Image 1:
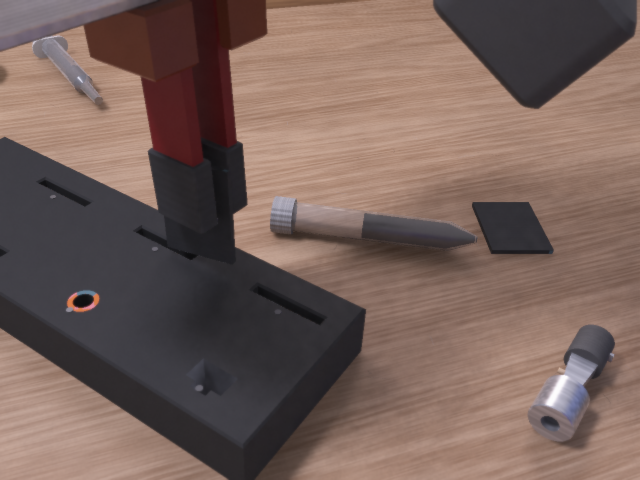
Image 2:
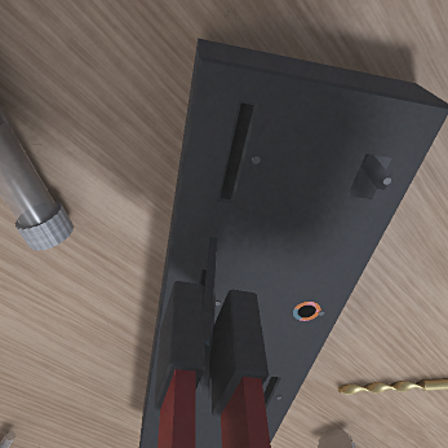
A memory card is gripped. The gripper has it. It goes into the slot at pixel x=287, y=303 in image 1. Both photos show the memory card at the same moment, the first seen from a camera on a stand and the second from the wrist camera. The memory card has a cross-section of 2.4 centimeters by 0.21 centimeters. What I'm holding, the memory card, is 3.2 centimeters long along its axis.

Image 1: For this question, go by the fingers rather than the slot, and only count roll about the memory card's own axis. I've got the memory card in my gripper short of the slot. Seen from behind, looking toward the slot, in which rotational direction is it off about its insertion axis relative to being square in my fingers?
Counter-clockwise

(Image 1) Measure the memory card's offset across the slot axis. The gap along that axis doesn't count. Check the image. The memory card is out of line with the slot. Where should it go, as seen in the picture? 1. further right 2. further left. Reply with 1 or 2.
1

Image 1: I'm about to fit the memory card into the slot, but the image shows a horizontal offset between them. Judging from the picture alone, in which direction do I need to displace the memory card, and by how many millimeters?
Right, 26 mm.

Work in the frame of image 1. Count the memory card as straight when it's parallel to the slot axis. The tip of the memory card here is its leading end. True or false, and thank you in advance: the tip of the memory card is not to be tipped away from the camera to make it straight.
False

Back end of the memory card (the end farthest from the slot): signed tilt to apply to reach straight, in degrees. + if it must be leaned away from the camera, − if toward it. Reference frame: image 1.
-7°

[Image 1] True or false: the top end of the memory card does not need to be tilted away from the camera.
True

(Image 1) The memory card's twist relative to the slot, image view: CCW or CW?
CCW

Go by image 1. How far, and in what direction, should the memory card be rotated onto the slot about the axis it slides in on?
10 degrees clockwise

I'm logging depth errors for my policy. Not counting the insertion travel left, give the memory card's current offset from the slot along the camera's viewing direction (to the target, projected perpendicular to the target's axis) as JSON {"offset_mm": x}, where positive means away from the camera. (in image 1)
{"offset_mm": 21}

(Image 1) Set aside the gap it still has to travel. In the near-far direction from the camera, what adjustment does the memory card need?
Move it nearer the camera.

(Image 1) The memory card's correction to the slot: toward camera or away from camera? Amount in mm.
Toward camera, 21 mm.
